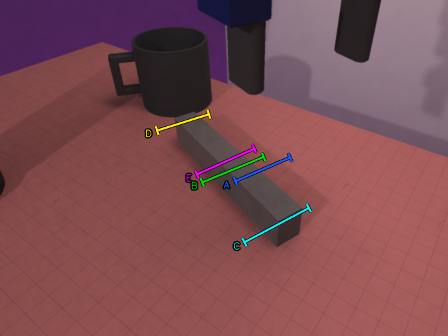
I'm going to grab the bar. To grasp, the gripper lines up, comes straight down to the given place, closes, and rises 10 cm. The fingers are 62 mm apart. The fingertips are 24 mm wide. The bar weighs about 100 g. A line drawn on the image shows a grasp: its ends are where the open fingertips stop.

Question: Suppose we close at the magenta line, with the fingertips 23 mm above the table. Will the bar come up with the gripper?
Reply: Yes
